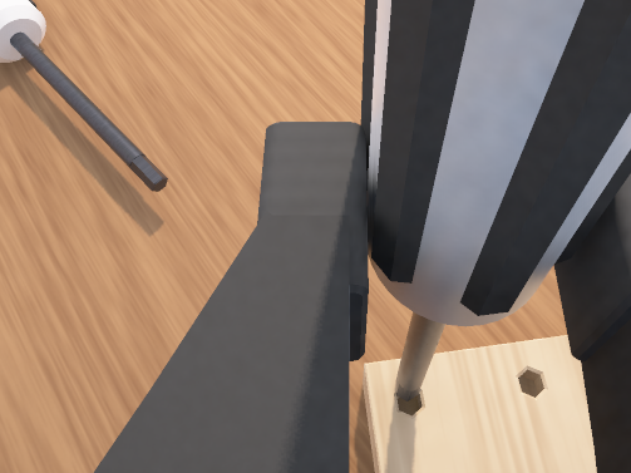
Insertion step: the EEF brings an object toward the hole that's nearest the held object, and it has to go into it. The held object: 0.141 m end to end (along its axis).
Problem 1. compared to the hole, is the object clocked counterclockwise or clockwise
clockwise

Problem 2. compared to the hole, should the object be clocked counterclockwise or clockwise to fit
counterclockwise

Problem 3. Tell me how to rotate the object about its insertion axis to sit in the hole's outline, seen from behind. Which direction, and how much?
Counterclockwise, 8 degrees

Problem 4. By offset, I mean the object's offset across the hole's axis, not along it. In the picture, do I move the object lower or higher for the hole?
Move it lower in the picture.

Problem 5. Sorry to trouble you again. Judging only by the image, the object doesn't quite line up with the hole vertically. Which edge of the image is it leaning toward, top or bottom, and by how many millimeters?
Top, 2 mm

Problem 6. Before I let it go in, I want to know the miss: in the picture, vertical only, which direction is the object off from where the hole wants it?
Up
